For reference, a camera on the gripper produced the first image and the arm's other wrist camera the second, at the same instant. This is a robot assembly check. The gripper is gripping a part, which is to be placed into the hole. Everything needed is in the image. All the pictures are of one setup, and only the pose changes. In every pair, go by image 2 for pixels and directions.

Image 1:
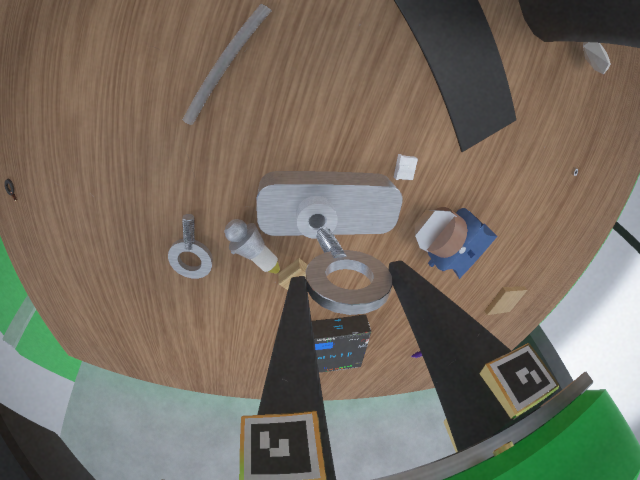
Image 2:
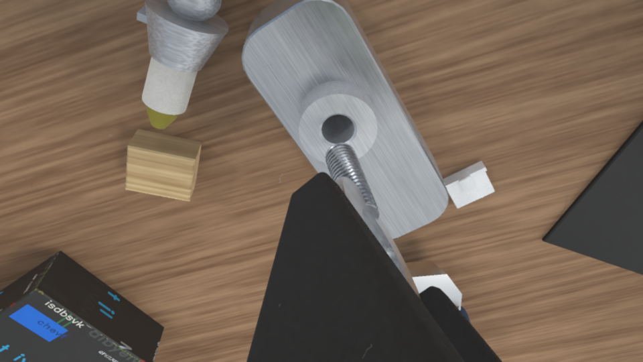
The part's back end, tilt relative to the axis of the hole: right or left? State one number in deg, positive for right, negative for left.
8
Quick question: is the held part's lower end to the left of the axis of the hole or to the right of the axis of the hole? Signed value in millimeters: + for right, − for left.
0
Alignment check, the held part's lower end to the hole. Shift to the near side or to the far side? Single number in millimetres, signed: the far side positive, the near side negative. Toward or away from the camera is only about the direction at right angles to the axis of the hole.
-3
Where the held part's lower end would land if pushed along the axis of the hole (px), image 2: (338, 137)
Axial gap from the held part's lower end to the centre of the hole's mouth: 11 mm

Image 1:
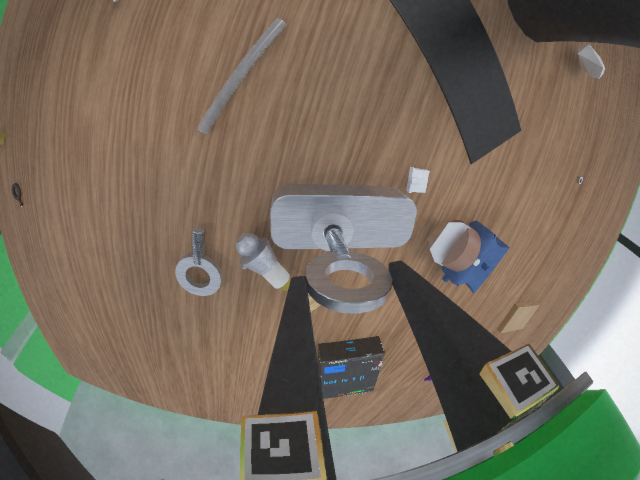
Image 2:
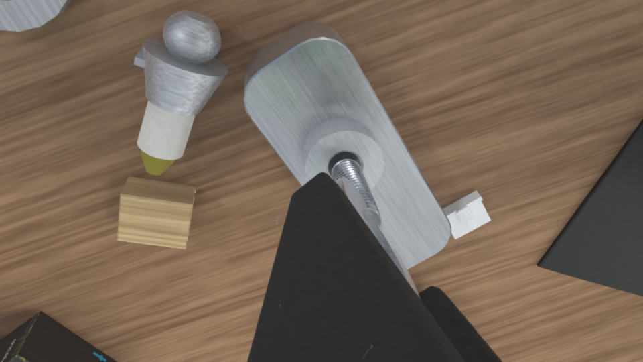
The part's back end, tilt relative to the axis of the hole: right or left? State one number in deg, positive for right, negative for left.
0
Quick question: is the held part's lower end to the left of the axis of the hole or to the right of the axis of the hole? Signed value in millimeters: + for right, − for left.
0
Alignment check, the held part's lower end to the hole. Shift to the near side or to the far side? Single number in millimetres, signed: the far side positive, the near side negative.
0
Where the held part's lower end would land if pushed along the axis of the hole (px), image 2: (344, 167)
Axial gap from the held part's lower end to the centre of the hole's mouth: 3 mm

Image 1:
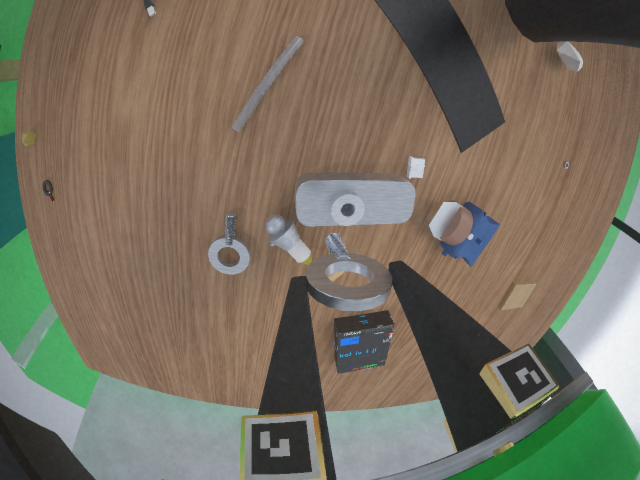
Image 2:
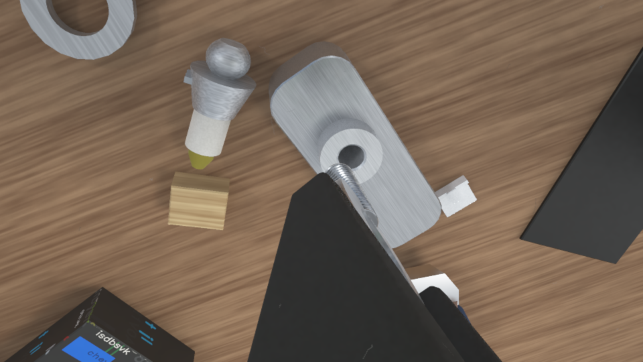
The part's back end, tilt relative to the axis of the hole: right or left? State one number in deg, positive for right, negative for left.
4
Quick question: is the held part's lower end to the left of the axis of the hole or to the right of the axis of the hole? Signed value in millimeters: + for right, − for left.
-7
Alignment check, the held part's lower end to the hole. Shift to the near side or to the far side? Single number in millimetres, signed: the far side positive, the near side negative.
17
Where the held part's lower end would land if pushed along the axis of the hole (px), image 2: (322, 127)
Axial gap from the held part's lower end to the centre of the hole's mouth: 41 mm

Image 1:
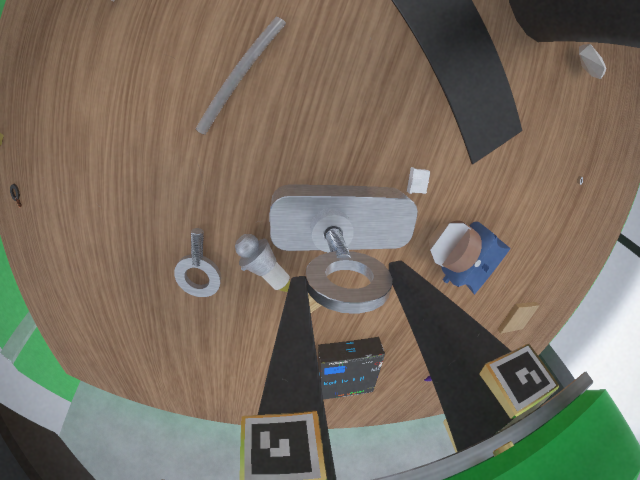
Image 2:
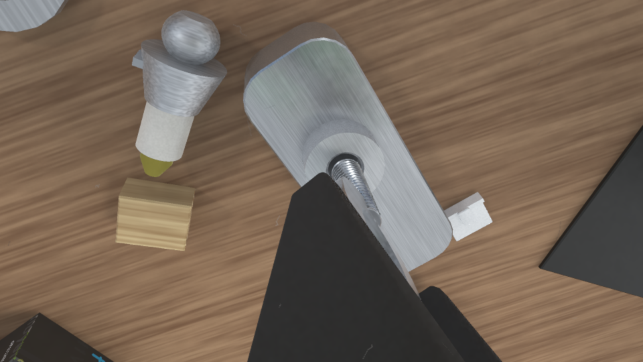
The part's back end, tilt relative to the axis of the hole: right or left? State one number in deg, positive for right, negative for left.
0
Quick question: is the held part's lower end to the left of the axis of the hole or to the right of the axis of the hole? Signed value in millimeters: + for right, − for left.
0
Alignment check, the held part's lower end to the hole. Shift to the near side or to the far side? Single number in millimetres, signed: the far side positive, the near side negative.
0
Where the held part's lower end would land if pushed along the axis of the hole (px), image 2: (345, 170)
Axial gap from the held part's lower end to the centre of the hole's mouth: 1 mm
